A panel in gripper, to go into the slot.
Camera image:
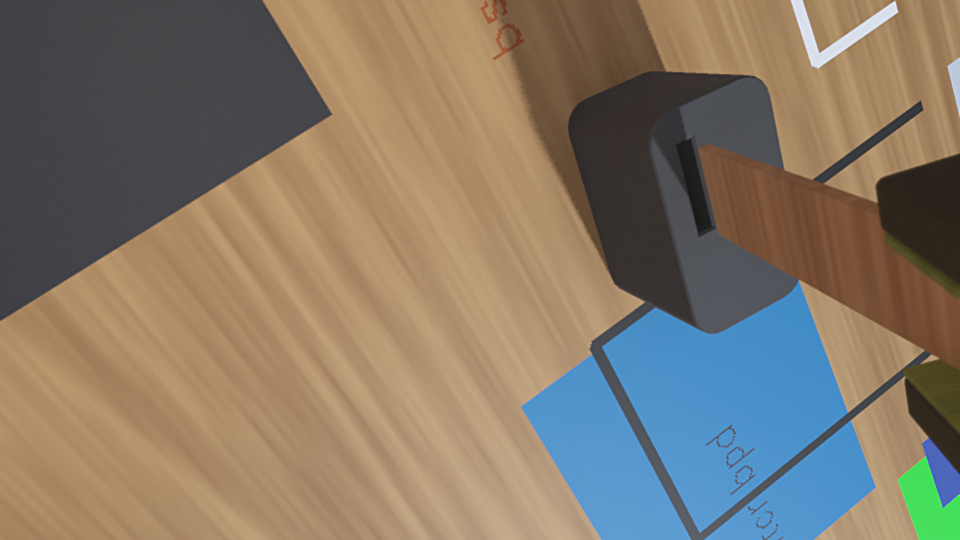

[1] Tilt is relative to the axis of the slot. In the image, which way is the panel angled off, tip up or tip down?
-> Tip up

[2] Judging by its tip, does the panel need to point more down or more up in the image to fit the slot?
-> down

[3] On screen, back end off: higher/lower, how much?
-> Lower, 6°

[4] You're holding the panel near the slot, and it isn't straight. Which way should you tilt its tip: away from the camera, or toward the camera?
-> toward

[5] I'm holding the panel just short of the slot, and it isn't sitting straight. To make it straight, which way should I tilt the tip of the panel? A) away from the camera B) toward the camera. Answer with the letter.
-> B
